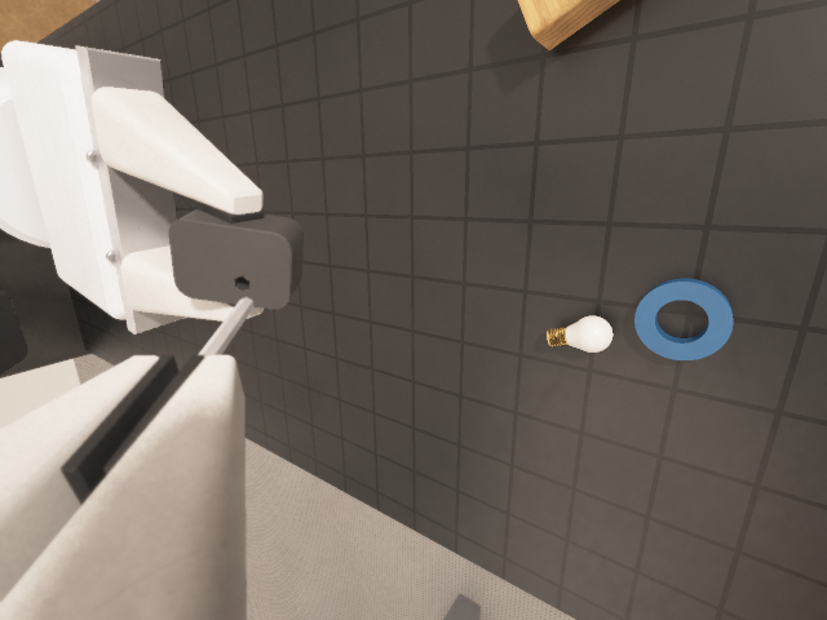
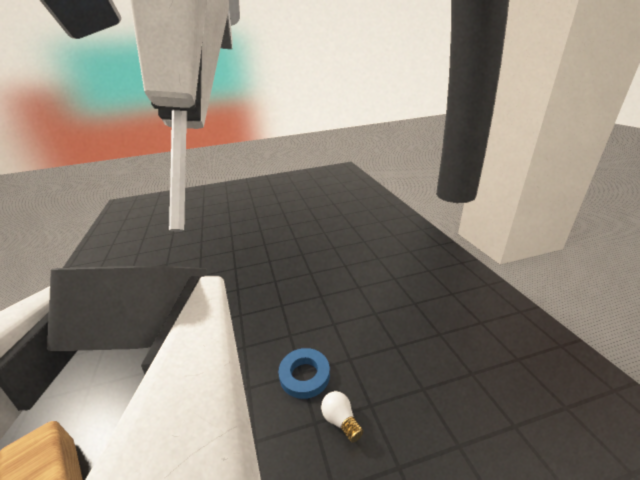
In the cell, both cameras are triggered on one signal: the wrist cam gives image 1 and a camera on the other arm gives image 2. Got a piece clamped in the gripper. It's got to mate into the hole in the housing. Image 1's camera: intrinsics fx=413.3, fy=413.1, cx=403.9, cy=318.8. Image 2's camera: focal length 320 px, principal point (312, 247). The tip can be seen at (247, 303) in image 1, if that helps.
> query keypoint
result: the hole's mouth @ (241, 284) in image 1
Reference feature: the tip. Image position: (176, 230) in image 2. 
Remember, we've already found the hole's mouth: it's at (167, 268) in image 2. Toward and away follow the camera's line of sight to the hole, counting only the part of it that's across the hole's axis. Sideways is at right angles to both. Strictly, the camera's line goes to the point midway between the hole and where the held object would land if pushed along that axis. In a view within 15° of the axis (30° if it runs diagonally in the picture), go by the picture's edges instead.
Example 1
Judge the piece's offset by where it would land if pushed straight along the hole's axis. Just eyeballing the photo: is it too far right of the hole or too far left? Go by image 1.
It's too far right.

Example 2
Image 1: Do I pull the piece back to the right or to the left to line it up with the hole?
left

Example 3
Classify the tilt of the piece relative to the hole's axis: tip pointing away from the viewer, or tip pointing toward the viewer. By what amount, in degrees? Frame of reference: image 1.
1 degree toward

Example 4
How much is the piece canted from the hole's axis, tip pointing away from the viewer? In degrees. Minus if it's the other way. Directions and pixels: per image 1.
-1

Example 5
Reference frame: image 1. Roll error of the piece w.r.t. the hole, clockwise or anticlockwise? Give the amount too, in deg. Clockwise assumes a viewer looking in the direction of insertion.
7 degrees anticlockwise

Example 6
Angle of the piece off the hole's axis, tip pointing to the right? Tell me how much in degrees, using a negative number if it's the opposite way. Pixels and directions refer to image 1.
-1

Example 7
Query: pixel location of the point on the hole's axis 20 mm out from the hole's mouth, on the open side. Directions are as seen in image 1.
(214, 316)

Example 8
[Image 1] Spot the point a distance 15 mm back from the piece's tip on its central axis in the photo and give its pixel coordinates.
(226, 332)

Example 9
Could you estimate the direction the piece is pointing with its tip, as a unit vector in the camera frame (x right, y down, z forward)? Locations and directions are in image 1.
[0.00, -0.49, 0.87]

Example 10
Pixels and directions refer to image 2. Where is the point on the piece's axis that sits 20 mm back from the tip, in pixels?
(178, 160)

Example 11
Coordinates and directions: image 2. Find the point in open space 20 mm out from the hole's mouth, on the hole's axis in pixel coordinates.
(167, 191)

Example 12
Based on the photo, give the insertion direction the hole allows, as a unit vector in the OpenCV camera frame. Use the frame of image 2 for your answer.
[0.03, 1.00, -0.08]

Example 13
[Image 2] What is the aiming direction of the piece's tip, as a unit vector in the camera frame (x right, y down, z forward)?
[0.01, 1.00, -0.09]

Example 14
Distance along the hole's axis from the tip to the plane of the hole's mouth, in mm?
10.4 mm

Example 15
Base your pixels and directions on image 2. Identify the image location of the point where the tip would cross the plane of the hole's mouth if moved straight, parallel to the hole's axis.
(176, 268)

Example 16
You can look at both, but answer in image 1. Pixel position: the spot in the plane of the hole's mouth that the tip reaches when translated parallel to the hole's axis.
(259, 287)
